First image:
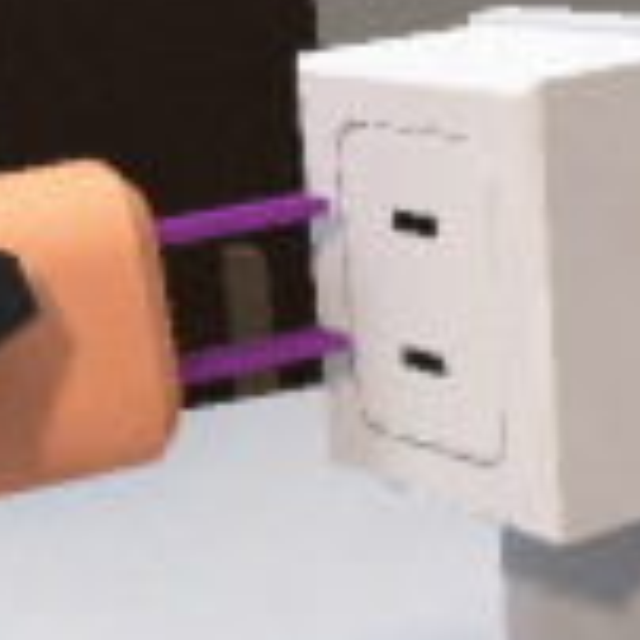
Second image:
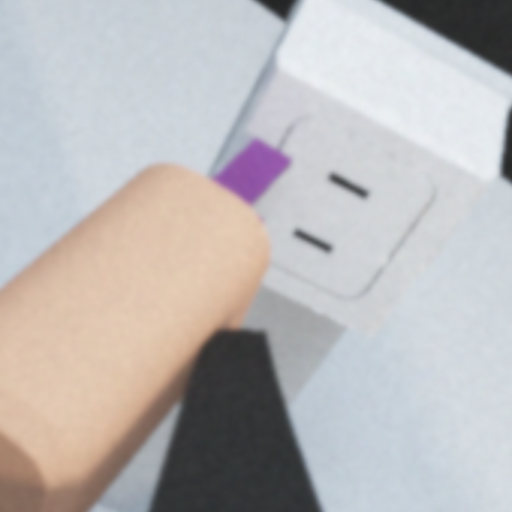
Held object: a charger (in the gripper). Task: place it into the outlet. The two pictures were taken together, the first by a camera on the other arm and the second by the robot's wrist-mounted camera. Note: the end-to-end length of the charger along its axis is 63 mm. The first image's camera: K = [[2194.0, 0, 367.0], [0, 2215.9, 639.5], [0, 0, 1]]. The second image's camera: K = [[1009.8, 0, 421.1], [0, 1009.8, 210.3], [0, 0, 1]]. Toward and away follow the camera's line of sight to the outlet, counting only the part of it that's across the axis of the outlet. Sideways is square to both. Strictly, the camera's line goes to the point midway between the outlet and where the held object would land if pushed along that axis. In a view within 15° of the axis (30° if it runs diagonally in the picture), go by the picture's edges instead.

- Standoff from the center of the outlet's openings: 2 mm
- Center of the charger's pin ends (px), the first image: [329, 270]
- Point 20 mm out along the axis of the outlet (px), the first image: [234, 337]
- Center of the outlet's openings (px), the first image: [418, 293]
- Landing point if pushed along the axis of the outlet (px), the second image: [263, 174]
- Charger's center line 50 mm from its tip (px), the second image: [48, 399]
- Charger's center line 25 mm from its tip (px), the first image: [77, 320]
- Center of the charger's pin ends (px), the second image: [260, 181]
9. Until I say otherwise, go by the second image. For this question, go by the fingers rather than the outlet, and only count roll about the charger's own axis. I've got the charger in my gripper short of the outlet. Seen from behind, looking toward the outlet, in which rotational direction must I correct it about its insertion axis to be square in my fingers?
Counter-clockwise
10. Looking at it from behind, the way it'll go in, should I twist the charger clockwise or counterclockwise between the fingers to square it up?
counterclockwise
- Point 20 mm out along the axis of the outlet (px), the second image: [300, 301]
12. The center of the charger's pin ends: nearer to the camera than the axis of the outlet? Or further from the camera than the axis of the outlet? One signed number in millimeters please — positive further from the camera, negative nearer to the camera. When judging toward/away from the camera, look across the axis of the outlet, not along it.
-2
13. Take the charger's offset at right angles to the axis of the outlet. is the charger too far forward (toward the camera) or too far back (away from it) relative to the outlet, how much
too far forward, 2 mm
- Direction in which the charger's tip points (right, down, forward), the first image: [0.92, -0.24, 0.33]
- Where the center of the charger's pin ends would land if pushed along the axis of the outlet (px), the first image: [345, 266]
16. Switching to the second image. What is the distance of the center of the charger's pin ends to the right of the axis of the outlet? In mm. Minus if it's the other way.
-12
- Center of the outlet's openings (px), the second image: [330, 214]
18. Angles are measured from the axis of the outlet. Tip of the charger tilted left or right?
Right
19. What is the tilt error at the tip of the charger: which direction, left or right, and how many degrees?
Right, 13°
